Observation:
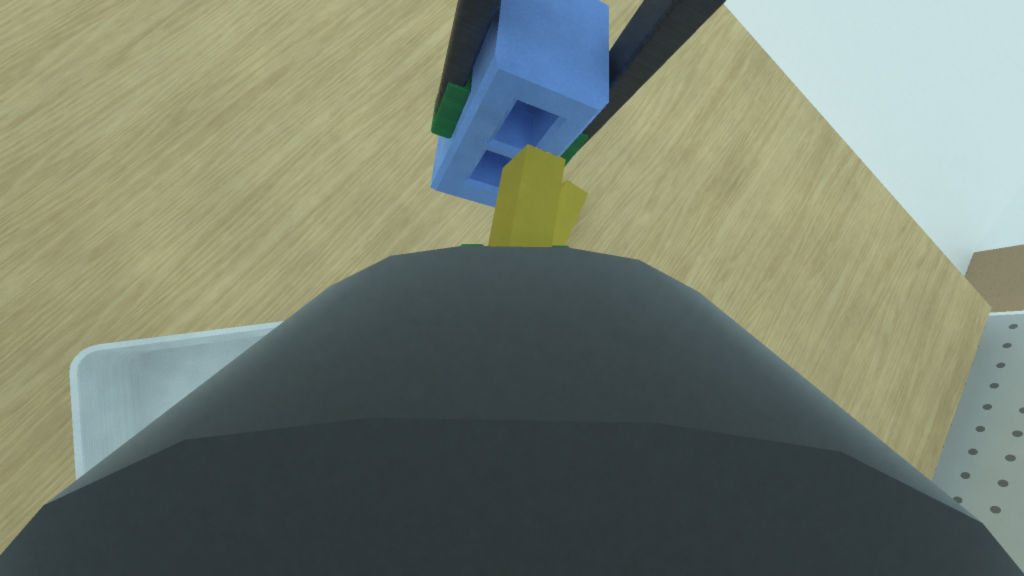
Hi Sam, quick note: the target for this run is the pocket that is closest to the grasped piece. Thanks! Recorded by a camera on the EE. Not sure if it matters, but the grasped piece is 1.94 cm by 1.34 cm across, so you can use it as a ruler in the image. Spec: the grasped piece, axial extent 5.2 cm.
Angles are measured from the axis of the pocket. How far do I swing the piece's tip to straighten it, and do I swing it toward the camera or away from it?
9°, away from the camera

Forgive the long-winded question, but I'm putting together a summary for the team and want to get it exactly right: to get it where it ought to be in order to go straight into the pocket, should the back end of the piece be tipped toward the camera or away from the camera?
Toward

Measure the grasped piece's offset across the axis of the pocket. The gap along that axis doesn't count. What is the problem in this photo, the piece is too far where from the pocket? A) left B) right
B

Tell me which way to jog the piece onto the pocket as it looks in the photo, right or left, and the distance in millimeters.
Left, 4 millimeters

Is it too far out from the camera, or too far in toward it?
Too far out from the camera, 1 mm.

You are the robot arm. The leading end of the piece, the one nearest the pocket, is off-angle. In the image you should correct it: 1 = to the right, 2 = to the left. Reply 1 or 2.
2

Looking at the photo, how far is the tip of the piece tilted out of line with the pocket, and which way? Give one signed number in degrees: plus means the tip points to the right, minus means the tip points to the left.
5°

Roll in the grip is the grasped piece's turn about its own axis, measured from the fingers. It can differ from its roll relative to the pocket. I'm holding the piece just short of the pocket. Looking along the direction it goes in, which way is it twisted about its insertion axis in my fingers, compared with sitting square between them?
Clockwise

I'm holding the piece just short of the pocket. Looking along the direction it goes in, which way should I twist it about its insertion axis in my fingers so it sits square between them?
Counterclockwise
